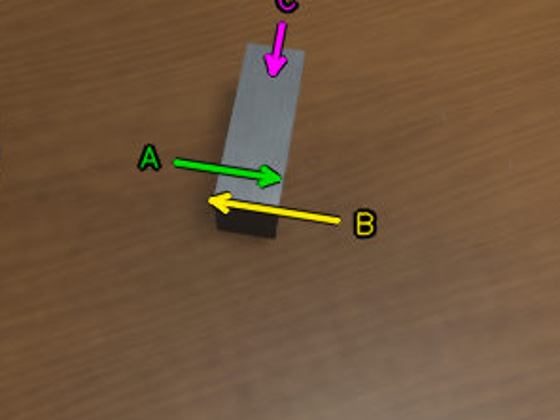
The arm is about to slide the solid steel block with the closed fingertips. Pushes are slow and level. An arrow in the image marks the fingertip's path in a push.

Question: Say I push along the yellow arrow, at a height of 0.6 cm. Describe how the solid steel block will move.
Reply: It slides, and turns clockwise by about 40° (seen from above).
